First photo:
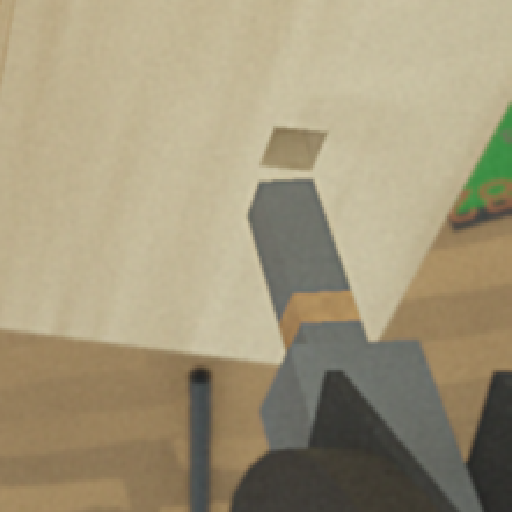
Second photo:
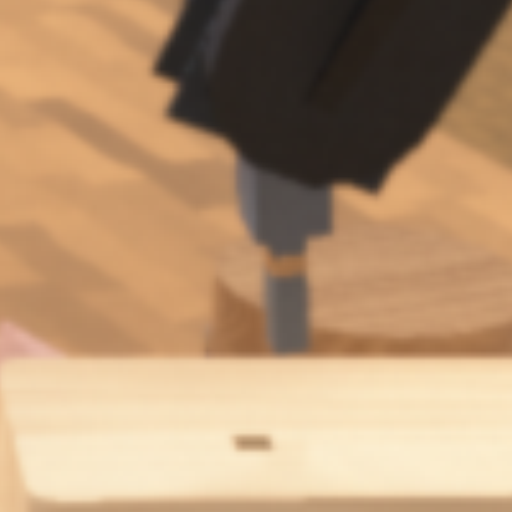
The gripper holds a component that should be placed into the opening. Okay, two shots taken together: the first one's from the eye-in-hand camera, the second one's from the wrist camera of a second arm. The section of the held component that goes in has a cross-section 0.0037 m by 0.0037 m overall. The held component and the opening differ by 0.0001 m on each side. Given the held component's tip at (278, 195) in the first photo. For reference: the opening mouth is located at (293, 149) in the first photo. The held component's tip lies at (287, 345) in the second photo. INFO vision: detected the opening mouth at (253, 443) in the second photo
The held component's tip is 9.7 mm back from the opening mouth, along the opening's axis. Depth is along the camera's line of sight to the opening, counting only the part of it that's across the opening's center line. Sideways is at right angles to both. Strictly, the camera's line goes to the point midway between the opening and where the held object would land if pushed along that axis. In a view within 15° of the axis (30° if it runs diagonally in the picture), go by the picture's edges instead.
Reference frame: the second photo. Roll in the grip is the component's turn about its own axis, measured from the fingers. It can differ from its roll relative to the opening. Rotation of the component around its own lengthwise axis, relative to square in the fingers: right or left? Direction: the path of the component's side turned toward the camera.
Right
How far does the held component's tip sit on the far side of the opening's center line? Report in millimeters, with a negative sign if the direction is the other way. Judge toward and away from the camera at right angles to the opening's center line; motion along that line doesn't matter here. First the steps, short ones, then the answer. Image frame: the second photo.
The second photo: tip at (287, 345), opening at (253, 443)
The first photo: tip at (278, 195), opening at (293, 149)
Let g be the gap along the axis, d the offset away from the second photo's camera, and s the offset to the right in the second photo
s ≈ 2.7 mm
In the second photo it looks 10.4 mm out along the axis: 0.91 g + 0.41 d = 10.4
In the first photo it looks -1.4 mm across the axis (right is positive): -0.8 d + 0.6 s = -1.4
Solving: g = 9.7 mm, d = 3.8 mm
=> 3.8
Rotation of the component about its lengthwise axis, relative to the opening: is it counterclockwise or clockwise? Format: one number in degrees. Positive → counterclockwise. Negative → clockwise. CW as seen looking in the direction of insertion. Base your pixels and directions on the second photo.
5
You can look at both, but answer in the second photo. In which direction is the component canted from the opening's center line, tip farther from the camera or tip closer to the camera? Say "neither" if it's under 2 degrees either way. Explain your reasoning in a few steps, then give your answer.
If it were straight, the component would be seen about 68° from end-on
It's seen about 57° from end-on
Its rear end leans 68 - 57 = 11° closer to the camera, so its tip points farther from the camera
=> Farther
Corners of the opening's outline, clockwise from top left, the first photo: (274, 126), (328, 131), (311, 171), (258, 166)
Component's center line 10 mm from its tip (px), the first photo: (316, 315)
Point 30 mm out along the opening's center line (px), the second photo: (276, 168)
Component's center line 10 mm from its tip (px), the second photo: (285, 262)
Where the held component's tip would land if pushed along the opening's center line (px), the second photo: (280, 430)
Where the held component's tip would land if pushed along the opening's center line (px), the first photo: (263, 109)
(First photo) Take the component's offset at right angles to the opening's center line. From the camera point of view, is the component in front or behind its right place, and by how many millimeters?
In front, 4.4 mm
